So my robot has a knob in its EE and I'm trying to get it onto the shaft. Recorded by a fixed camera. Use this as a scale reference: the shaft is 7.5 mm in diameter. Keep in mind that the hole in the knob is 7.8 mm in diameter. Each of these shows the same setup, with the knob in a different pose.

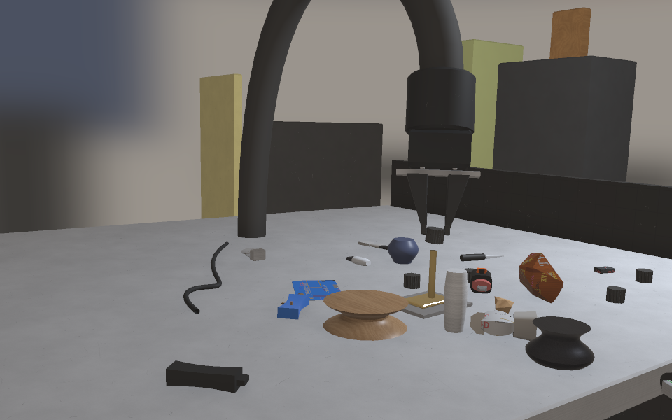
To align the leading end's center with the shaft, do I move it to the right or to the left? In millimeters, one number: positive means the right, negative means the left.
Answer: -0.2
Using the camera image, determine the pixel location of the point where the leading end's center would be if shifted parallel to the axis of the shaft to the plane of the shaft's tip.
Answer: [433, 251]

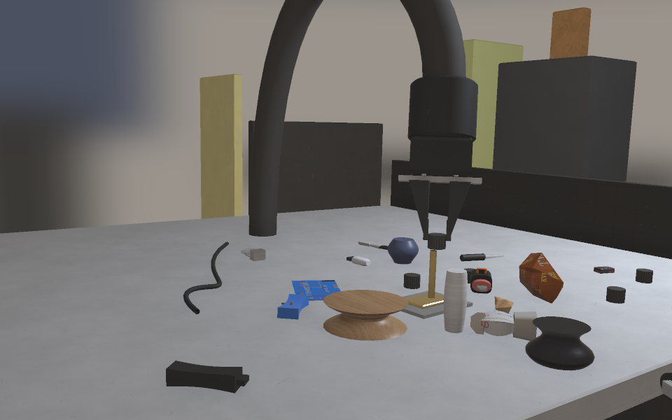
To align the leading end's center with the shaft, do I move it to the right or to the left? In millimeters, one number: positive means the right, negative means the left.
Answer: -3.2
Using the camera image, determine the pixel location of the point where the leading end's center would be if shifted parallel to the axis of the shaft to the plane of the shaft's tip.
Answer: [436, 250]

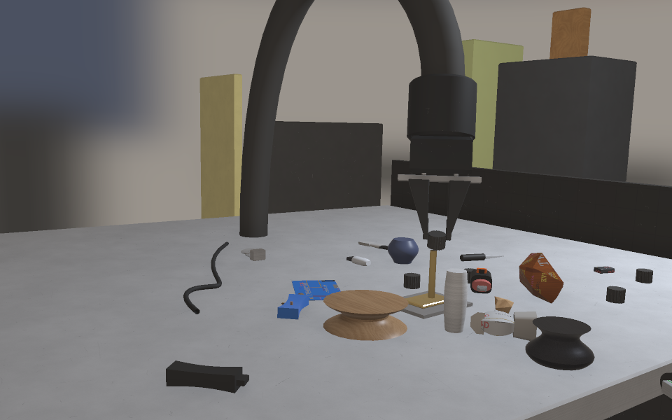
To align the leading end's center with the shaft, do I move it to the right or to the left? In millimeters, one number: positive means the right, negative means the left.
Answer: -2.6
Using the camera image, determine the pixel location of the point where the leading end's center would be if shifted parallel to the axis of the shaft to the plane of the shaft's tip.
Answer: [435, 250]

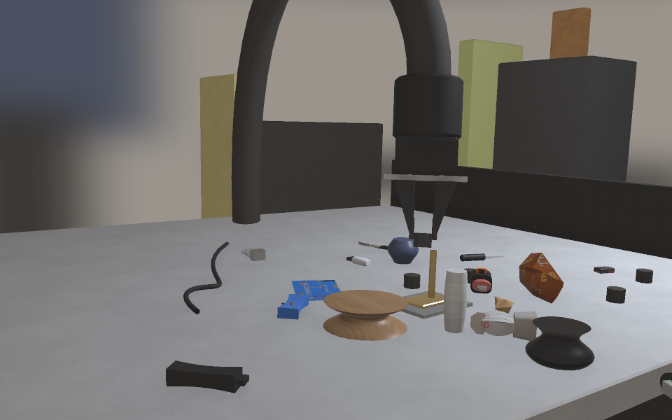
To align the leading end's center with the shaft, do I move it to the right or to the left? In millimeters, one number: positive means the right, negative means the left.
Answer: 12.2
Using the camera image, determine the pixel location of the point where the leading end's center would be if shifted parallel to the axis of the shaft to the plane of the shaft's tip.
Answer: [422, 250]
